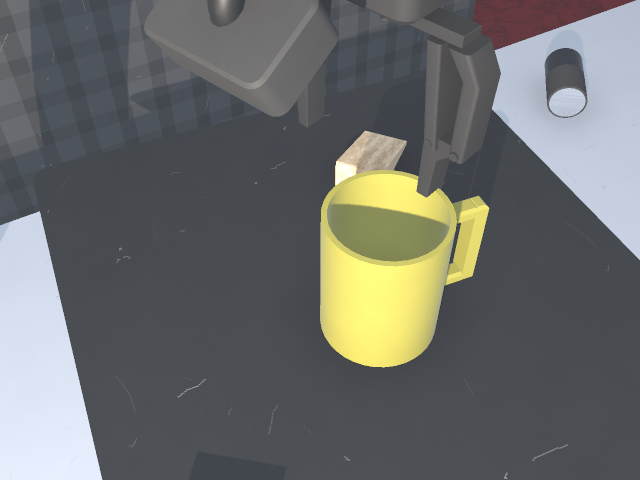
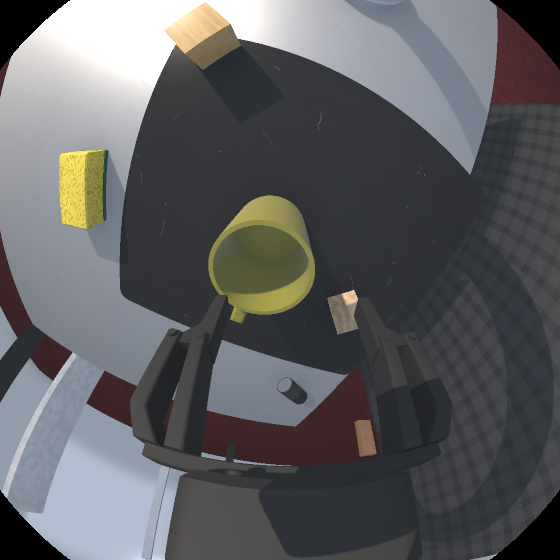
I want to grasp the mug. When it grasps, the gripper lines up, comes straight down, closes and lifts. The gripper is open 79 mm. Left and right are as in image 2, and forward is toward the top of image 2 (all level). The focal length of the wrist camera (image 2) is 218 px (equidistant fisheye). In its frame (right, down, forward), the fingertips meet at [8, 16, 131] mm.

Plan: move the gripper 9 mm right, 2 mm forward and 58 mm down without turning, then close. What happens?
It's held firmly, and lifts cleanly.

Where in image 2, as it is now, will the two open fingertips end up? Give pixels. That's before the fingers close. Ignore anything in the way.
[255, 260] and [348, 262]

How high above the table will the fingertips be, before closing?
70 mm
